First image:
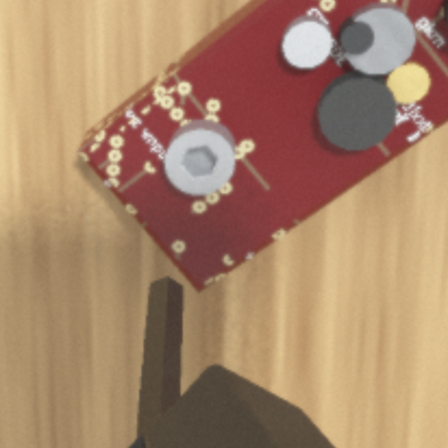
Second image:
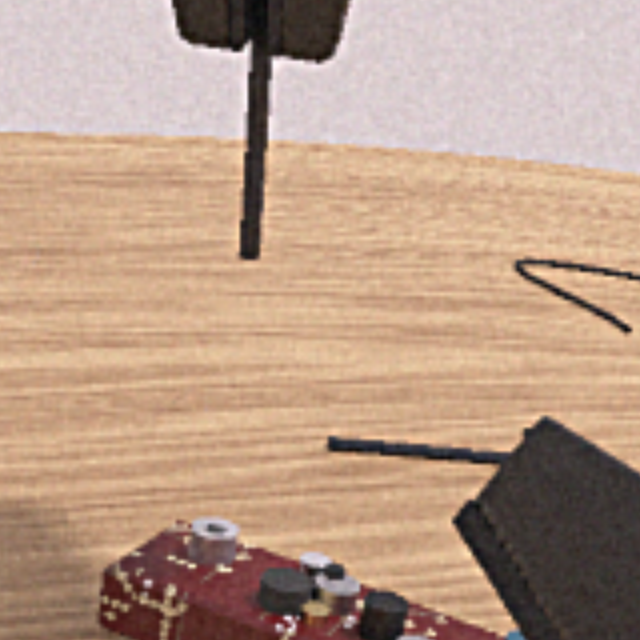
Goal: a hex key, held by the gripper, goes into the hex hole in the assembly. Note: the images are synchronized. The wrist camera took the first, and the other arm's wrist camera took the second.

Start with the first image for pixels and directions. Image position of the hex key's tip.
(165, 292)

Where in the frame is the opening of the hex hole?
(199, 162)

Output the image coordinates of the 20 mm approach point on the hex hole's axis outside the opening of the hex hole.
(189, 217)

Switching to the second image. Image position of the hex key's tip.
(249, 258)

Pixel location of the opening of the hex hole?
(215, 528)

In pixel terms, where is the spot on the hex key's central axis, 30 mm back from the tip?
(261, 53)

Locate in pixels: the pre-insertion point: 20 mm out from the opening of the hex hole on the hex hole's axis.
(229, 408)

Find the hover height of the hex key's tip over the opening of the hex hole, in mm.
43 mm

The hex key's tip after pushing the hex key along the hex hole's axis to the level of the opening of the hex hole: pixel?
(218, 526)

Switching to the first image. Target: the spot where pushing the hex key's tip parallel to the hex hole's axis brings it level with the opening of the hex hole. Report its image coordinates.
(194, 155)

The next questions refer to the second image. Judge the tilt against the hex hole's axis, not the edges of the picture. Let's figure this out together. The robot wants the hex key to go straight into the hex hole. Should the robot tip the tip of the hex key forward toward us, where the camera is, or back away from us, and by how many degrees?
Forward toward us, 4 degrees.

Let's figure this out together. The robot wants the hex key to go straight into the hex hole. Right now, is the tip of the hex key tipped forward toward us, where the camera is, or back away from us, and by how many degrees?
Back away from us, 4 degrees.

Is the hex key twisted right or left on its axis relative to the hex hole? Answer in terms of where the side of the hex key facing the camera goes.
right

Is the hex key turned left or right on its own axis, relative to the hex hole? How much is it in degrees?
right, 14°

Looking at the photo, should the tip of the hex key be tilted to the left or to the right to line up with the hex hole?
To the left.

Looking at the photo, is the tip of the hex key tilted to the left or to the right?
To the right.

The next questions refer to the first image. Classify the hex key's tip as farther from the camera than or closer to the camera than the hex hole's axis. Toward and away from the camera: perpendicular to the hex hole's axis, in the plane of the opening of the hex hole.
closer
